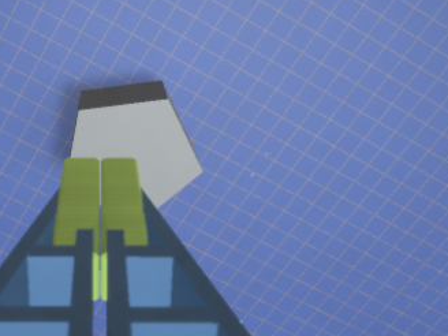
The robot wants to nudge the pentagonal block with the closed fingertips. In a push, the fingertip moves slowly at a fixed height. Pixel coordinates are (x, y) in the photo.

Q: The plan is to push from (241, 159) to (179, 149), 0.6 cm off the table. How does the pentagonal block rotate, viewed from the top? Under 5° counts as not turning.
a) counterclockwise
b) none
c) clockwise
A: b

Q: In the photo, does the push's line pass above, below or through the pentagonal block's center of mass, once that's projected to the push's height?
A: Through it

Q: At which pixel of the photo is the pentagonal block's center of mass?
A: (129, 147)
